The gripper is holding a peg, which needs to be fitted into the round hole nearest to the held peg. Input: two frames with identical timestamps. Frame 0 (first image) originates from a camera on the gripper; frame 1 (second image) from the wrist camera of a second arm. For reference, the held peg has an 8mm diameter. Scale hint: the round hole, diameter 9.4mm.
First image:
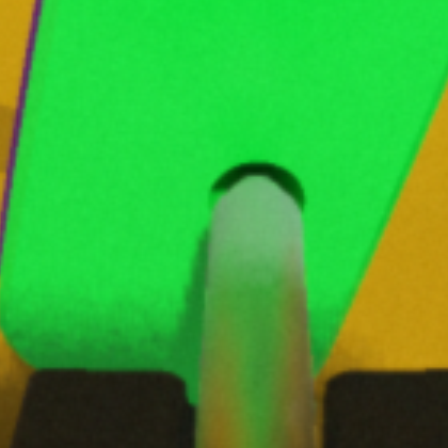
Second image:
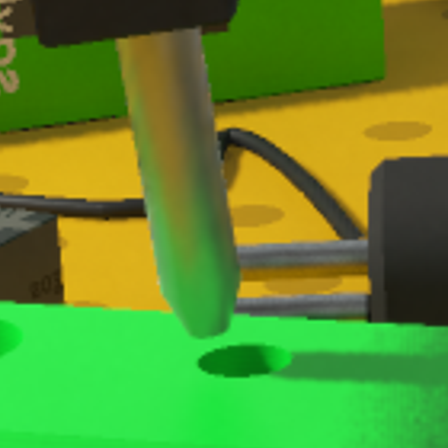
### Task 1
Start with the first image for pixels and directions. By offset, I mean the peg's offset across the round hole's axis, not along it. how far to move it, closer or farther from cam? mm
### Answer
farther, 3.3 mm
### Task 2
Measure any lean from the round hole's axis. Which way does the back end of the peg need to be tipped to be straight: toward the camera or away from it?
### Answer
The back end needs to be tipped away from the camera.
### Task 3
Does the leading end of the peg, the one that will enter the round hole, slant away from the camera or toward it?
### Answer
away
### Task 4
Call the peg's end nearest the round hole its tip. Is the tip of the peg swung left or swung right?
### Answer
It's swung right.
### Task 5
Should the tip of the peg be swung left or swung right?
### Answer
It should be swung left.
